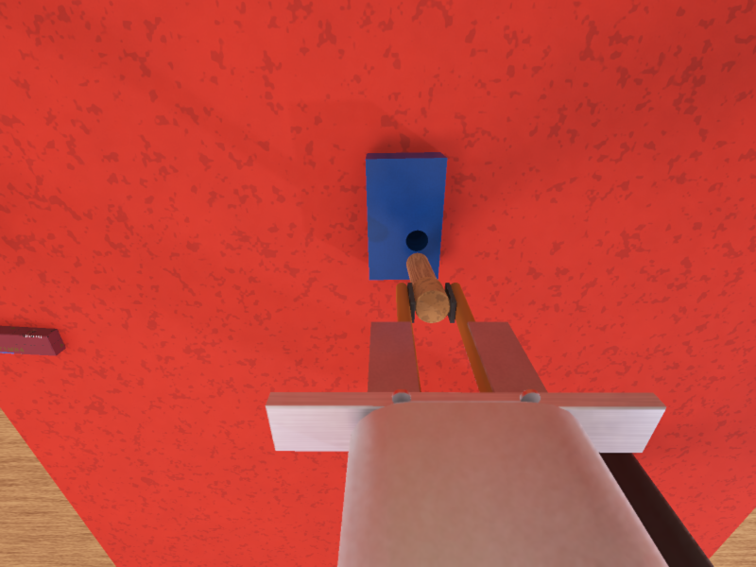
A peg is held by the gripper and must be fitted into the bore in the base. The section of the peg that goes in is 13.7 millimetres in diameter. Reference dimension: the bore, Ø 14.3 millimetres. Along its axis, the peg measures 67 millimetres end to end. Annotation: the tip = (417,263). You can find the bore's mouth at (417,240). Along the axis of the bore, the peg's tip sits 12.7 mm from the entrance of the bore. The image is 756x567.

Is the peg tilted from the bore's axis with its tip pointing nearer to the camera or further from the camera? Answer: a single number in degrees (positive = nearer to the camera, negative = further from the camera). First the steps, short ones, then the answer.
Tip at (417,263)
50 mm back along its center line: (427,293)
If it were straight, that would be at (427,305)
The difference has a component of 11.6 px nearer to the camera
At about 1.74 px/mm, that's 11.6 / 1.74 = 6.7 mm
Its tail end leans asin(6.7 / 50) = 8° that way, so its tip points further from the camera
Final answer: -8
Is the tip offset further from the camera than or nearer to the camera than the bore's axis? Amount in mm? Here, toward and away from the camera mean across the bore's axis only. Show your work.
Tip at (417,263), bore at (417,240)
Gap along the axis ≈ 12.7 mm
Pushed straight in, it lands at (415,255)
Its miss has a component of 13.3 px further from the camera
Scale that way ≈ 1.42 px/mm
Offset = 13.3 / 1.42 = 9.4 mm
Final answer: 9.4 mm further
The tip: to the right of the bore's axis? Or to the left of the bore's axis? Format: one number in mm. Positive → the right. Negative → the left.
-3.5
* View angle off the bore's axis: 22°
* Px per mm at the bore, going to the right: 1.6
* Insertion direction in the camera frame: [0.00, -0.47, 0.88]
